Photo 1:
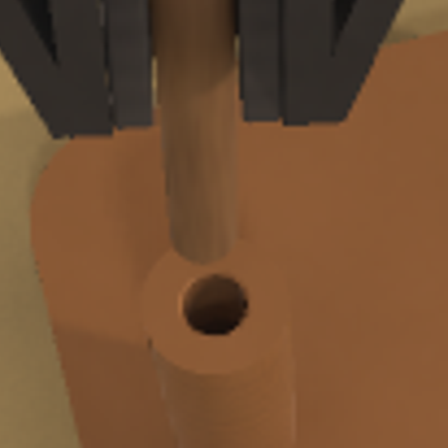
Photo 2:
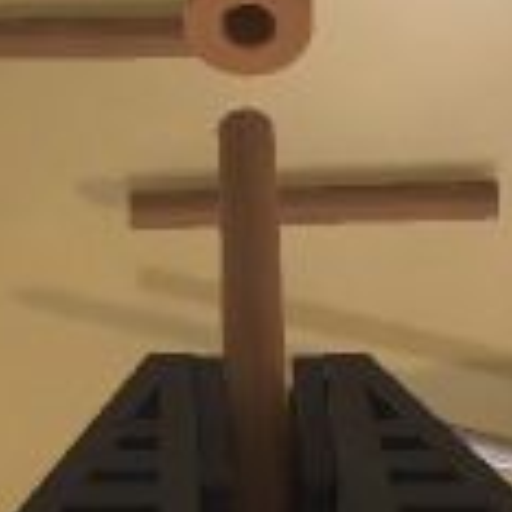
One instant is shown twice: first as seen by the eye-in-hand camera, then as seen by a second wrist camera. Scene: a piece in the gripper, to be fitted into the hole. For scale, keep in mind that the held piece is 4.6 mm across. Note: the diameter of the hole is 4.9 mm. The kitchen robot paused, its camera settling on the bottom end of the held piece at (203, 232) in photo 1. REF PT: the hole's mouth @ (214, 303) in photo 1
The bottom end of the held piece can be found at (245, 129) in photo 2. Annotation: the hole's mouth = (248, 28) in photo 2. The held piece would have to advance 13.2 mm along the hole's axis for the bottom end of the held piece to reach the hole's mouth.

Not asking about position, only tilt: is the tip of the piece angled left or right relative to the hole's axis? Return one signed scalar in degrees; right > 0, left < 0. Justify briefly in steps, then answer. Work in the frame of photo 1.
Tip at (203, 232)
30 mm back along its center line: (193, 39)
If it were straight, that would be at (171, 38)
The difference has a component of 21.8 px right
At about 18.13 px/mm, that's 21.8 / 18.13 = 1.2 mm
Its rear end leans asin(1.2 / 30) = 2° that way, so its tip points left
So: -2
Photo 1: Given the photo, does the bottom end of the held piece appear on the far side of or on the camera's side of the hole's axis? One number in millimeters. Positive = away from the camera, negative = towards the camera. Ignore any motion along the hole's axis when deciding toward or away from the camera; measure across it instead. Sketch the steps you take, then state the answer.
Photo 1: tip at (203, 232), hole at (214, 303)
Photo 2: tip at (245, 129), hole at (248, 28)
Let g be the gap along the axis, d the offset away from photo 1's camera, and s the offset to the right in photo 1
s ≈ 0.1 mm
In photo 1 it looks 5.0 mm out along the axis: 0.33 g + 0.94 d = 5.0
In photo 2 it looks 8.2 mm out along the axis: 0.66 g - 0.75 d - 0.07 s = 8.2
Solving: g = 13.2 mm, d = 0.7 mm
So: +0.7
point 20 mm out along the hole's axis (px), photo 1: (198, 205)
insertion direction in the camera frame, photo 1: [0.10, 0.31, 0.95]
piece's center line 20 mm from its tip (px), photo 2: (252, 316)
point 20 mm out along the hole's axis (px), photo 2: (244, 194)
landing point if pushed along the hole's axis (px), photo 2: (248, 22)
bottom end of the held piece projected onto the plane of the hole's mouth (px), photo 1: (214, 295)
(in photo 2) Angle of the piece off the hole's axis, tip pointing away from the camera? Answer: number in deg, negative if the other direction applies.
0
